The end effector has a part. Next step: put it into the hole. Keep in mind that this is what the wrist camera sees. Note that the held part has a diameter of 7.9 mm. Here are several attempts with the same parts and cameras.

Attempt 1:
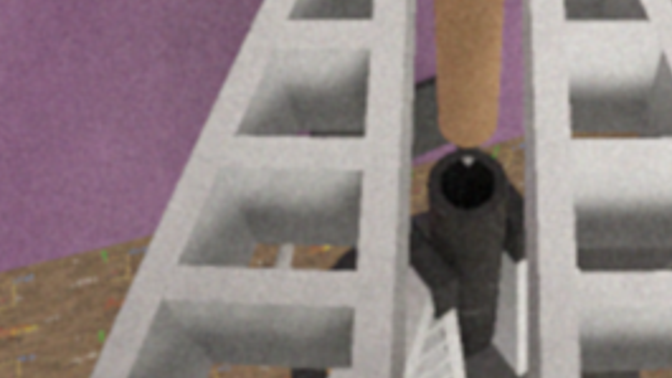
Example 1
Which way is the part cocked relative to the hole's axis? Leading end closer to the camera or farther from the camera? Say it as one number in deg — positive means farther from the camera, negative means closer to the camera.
0.0

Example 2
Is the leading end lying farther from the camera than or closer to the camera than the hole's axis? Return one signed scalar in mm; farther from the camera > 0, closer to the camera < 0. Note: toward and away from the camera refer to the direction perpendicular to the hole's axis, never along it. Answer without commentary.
0.0

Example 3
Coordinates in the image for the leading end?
(467,160)

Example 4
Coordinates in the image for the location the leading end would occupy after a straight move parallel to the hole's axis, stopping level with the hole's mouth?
(467,183)

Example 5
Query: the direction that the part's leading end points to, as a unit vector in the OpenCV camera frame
[0.03, 0.56, 0.83]

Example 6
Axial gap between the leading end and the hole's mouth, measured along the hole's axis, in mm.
8.4 mm

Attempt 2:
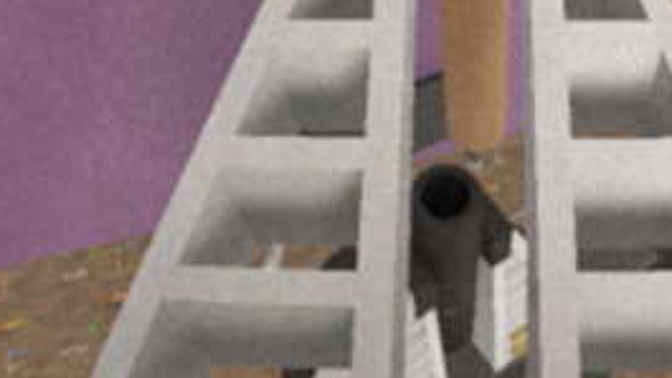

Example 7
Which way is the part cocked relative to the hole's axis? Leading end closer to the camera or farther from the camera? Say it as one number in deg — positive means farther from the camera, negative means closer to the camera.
-0.9

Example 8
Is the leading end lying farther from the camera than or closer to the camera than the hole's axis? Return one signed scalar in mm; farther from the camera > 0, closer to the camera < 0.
-5.6

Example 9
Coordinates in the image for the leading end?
(477,166)

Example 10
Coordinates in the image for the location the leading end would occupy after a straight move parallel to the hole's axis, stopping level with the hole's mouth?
(474,228)

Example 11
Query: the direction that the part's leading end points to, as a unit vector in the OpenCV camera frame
[0.05, 0.57, 0.82]

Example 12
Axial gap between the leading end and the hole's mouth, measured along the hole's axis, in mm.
25.1 mm

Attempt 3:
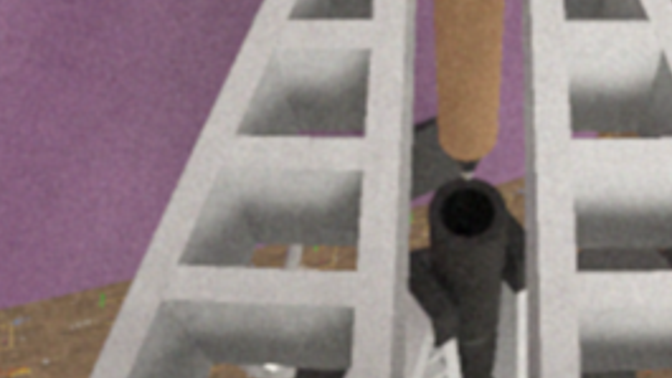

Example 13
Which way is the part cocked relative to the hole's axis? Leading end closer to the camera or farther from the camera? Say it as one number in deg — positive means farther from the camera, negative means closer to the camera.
0.2

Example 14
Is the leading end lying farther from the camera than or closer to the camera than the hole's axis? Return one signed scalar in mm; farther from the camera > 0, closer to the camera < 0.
-0.1

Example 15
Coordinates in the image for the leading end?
(467,176)

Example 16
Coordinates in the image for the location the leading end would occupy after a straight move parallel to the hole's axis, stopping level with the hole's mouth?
(467,212)

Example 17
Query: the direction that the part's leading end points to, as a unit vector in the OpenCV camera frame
[0.03, 0.59, 0.80]

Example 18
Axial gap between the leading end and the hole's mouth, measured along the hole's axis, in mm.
12.7 mm

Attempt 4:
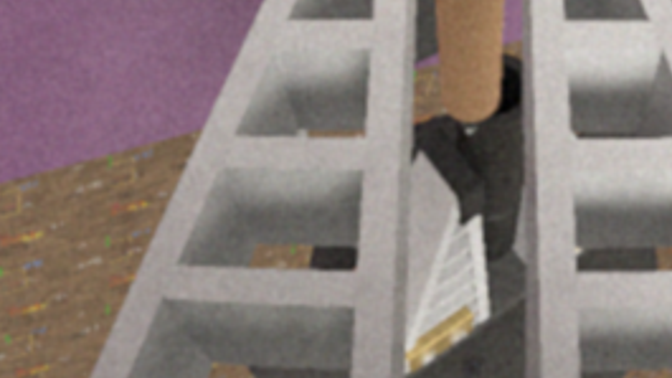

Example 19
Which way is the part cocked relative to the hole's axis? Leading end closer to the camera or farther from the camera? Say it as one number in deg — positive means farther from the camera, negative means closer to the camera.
-0.9

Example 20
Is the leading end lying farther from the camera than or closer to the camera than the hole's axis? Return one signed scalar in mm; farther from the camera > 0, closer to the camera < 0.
-7.2

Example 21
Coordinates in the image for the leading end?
(470,130)

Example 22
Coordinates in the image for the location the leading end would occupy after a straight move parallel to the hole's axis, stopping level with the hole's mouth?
(470,131)

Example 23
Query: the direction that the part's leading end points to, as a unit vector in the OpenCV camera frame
[0.04, 0.51, 0.86]

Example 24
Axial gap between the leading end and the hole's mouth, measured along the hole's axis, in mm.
0.4 mm

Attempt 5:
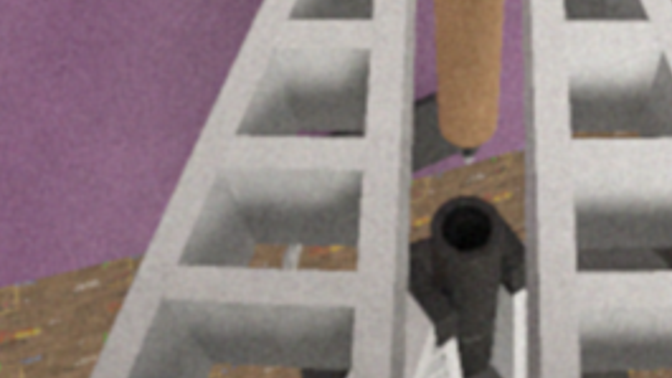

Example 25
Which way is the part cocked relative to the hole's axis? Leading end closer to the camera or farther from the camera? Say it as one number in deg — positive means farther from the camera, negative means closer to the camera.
0.0

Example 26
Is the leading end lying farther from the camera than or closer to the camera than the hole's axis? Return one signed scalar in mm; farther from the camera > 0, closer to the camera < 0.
0.1

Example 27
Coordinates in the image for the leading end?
(467,160)

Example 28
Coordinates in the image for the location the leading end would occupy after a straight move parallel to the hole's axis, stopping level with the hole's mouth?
(467,228)

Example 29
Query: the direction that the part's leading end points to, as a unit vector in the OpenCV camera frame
[0.03, 0.56, 0.83]

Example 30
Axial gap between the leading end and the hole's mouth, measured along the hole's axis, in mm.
27.0 mm

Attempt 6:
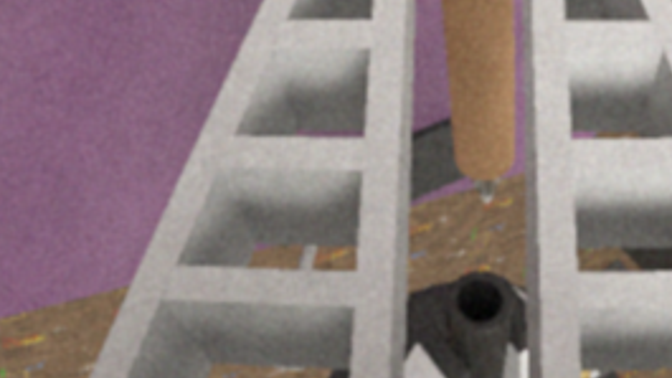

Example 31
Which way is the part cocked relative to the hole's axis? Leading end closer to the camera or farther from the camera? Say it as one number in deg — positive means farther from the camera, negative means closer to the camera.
-5.3

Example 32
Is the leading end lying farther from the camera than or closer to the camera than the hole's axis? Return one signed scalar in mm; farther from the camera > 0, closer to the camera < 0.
-1.8

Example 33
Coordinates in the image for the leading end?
(486,200)

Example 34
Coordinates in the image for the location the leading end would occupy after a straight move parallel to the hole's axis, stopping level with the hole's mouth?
(481,310)

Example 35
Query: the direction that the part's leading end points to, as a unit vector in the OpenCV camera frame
[0.07, 0.64, 0.77]

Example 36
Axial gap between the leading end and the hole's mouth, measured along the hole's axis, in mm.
52.9 mm

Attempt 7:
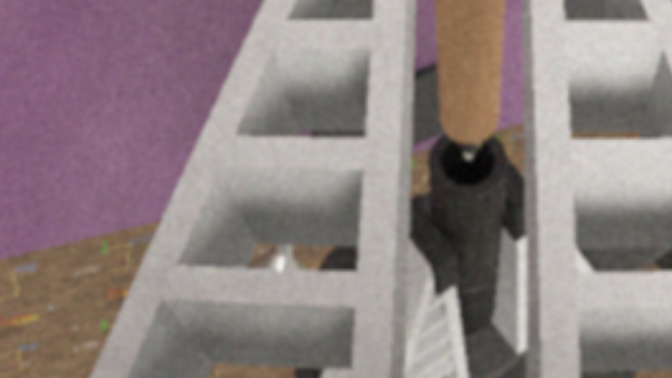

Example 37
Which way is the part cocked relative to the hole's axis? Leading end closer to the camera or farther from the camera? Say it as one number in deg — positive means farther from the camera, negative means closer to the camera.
0.1

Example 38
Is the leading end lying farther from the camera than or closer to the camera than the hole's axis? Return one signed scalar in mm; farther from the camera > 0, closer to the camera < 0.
-4.3

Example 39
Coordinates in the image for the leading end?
(469,156)

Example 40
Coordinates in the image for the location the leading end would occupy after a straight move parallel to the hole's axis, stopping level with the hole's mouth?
(469,186)

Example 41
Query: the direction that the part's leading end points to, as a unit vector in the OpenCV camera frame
[0.04, 0.56, 0.83]

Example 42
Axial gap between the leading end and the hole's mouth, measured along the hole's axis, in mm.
11.2 mm
